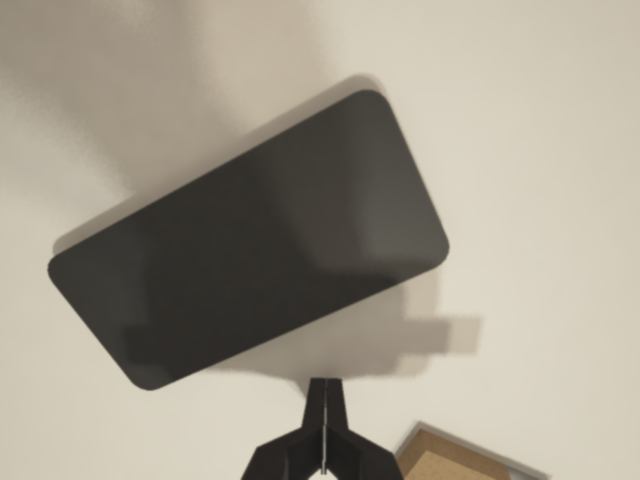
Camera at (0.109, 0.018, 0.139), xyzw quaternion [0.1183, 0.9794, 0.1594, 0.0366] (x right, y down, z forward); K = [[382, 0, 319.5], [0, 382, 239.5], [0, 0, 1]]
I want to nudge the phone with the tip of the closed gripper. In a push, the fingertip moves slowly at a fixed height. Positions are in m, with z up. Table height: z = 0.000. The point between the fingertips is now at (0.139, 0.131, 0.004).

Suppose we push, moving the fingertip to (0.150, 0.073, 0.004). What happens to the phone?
It slides along with almost no turn.
